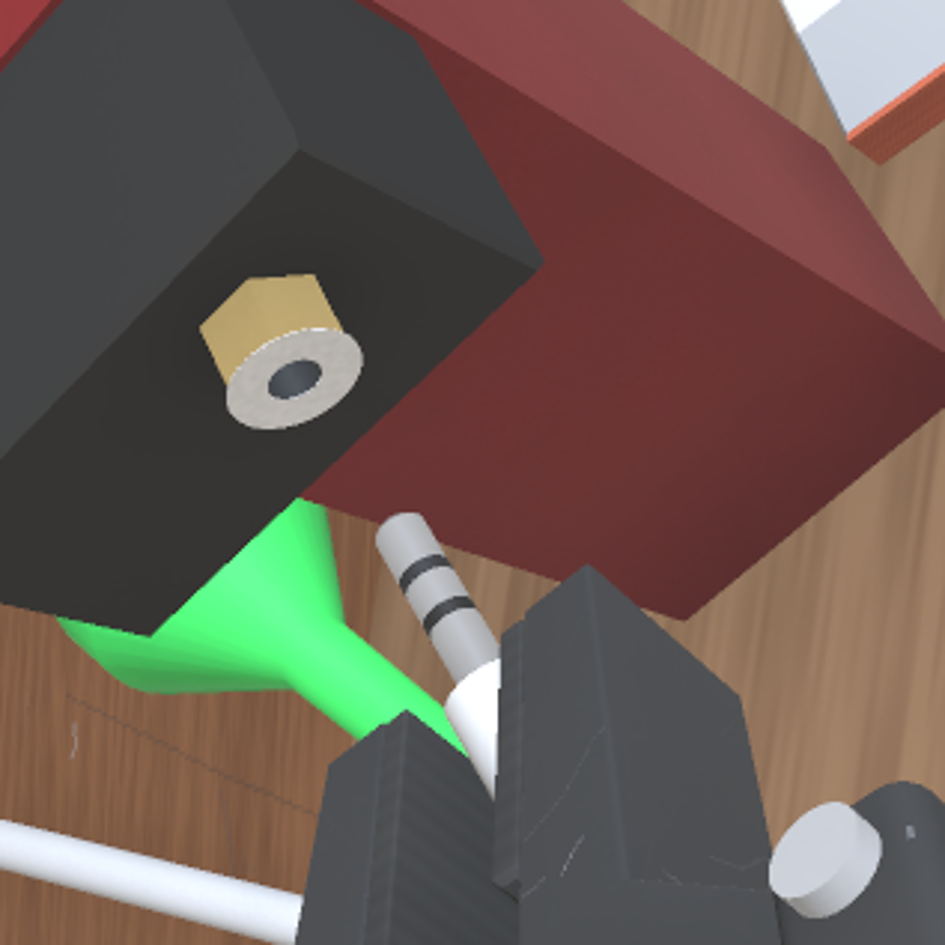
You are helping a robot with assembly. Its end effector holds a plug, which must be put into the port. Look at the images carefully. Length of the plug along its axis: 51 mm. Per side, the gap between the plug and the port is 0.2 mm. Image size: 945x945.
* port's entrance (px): (294, 379)
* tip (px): (396, 526)
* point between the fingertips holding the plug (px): (532, 733)
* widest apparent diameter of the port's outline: 58 px
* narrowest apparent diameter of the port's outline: 34 px
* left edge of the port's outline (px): (268, 392)
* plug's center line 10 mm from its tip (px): (464, 642)
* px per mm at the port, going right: 14.6
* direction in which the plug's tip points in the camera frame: [-0.46, -0.75, 0.48]
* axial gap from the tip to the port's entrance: 16 mm
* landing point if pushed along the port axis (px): (307, 348)

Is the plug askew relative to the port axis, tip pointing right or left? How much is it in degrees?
3 degrees left

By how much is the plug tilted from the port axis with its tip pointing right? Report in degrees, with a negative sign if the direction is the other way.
-3

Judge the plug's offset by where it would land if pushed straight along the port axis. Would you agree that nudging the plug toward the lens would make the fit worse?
Yes

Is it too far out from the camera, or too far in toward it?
Too far in toward the camera, 2 mm.
